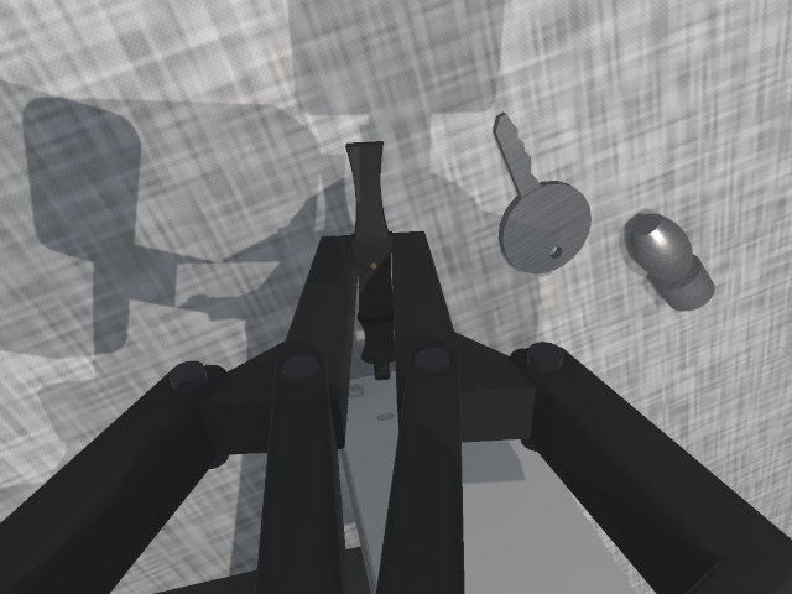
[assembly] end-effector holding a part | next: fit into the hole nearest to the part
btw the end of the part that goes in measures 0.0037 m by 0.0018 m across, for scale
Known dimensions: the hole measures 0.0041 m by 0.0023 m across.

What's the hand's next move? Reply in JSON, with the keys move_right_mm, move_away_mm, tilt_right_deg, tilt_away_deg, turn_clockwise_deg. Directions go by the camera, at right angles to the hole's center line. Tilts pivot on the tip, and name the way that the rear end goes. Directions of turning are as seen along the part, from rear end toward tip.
{"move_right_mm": 0.0, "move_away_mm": -0.1, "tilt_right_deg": 0, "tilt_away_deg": 0, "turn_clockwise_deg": -13}
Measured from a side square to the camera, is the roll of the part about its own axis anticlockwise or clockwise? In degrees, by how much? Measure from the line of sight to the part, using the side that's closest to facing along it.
Hard to tell from this view: probably between 11.0 deg clockwise and 17.0 deg anticlockwise. A closer look or another angle would help.
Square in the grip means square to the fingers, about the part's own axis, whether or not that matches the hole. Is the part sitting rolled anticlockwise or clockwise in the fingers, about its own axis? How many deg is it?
Unclear from this view: probably between 10.0 deg clockwise and 18.0 deg anticlockwise. I'd look again from closer, or from another side.
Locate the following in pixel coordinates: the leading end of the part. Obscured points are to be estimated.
[382, 377]
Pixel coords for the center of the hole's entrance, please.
[385, 416]
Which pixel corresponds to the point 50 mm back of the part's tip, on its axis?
[366, 165]
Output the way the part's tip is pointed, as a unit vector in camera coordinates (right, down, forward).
[0.05, 0.87, 0.49]
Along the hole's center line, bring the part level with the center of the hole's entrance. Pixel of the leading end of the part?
[385, 416]
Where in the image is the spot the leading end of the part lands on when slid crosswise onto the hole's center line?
[382, 378]
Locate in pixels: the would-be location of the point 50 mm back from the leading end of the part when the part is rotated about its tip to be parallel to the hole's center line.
[366, 165]
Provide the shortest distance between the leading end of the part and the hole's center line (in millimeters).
0 mm
